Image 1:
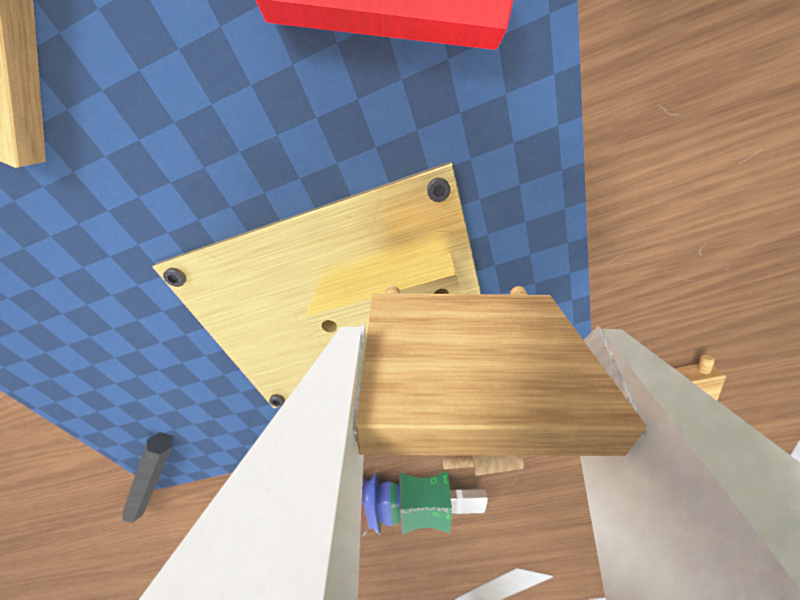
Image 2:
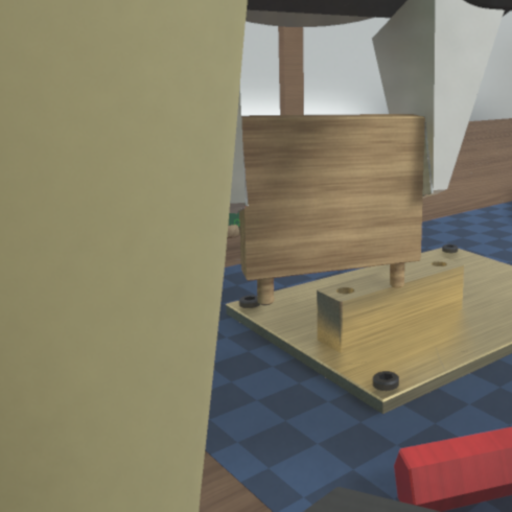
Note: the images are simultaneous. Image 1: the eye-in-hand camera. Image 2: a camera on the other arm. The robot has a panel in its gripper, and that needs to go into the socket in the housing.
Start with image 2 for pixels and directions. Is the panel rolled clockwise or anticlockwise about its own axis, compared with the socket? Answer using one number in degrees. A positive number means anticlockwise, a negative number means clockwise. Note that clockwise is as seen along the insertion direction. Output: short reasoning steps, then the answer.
Across its leading end, its midline runs from x=257, y=304 to x=403, y=285
Matched to the socket, that would run from x=267, y=313 to x=391, y=278
So it's rolled about 19° clockwise
Answer: -19

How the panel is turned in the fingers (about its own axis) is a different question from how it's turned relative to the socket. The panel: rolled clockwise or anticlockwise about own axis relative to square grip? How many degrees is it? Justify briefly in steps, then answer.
Across its leading end, its midline runs from x=257, y=304 to x=403, y=285
Square in the fingers, that would run from x=257, y=304 to x=403, y=285
So it's rolled about 0°
Answer: 0°

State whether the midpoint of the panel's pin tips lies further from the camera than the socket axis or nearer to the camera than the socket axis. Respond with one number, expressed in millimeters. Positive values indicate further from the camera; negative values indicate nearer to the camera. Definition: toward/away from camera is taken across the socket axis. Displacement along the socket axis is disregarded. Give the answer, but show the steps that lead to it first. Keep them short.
Image 2: leading end at x=334, y=294, socket at x=395, y=276
Image 1: leading end at x=454, y=290, socket at x=383, y=311
Let g be the gap along the axis, d the offset away from image 2's camera, and s the offset to the right in image 2
s ≈ -17.3 mm
In image 2 it looks -5.1 mm out along the axis: 0.94 g + 0.34 d + 0.02 s = -5.1
In image 1 it looks -7.6 mm out along the axis: 0.59 g + 0.78 d - 0.22 s = -7.6
Solving: g = 0.3 mm, d = -14.9 mm
Answer: -14.9

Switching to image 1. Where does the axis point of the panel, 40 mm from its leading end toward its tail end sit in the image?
x=485, y=400

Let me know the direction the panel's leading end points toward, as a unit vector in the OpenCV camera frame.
[0.00, -0.55, 0.83]

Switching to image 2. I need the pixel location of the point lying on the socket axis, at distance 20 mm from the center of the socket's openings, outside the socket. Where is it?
x=396, y=211

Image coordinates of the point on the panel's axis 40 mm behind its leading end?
x=334, y=149

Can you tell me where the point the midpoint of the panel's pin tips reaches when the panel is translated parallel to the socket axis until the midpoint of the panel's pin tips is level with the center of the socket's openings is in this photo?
x=334, y=294

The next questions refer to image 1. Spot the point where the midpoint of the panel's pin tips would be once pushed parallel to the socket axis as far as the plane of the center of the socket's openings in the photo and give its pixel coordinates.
x=454, y=290
